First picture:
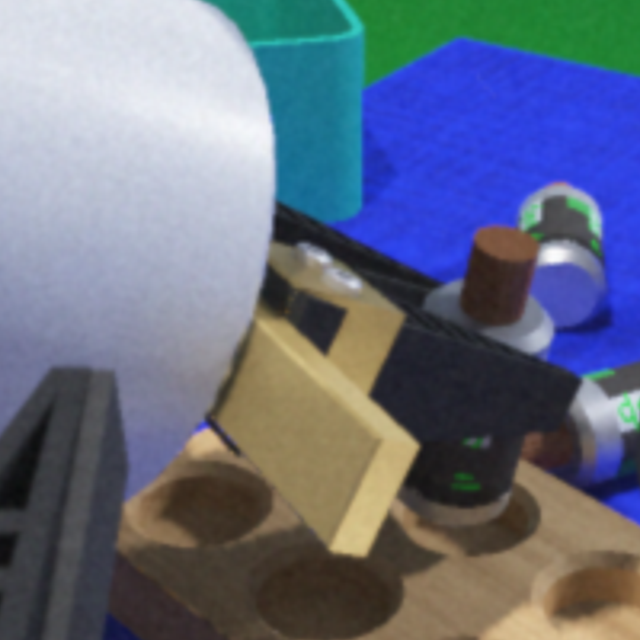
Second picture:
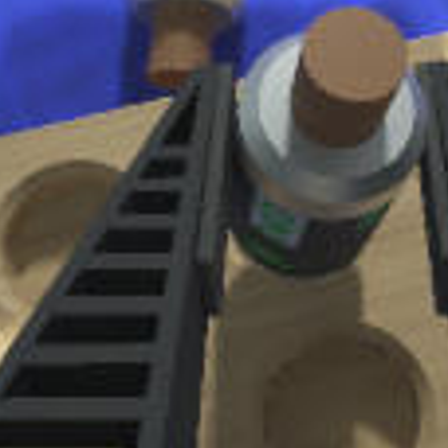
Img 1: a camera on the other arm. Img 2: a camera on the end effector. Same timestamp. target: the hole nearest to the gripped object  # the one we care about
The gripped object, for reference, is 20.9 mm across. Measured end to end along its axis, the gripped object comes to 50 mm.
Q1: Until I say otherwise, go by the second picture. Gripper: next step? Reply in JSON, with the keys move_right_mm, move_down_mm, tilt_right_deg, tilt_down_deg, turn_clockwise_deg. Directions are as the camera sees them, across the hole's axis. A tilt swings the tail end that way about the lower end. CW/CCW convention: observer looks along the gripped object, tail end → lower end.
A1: {"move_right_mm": -1.9, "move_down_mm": -5.4, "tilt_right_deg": -8, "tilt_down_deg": 5, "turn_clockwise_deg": 0}
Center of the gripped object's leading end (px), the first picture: (446, 493)
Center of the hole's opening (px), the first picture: (465, 510)
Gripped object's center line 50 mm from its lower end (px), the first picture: (506, 244)
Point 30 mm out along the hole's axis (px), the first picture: (473, 362)
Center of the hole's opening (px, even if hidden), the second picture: (286, 191)
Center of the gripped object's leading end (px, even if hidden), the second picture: (297, 216)
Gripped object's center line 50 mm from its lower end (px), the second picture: (354, 54)
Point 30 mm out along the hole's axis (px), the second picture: (275, 129)
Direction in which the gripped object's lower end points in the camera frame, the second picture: [-0.12, 0.46, 0.88]
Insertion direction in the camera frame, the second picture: [0.03, 0.39, 0.92]
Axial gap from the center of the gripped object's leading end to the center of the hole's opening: 6.6 mm
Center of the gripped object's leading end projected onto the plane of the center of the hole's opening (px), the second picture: (298, 226)
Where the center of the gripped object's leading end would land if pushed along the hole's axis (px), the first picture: (444, 524)
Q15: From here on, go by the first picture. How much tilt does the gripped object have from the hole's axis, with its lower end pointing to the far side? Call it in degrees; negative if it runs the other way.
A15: 4
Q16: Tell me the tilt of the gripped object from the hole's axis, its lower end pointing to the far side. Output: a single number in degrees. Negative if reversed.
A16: 4
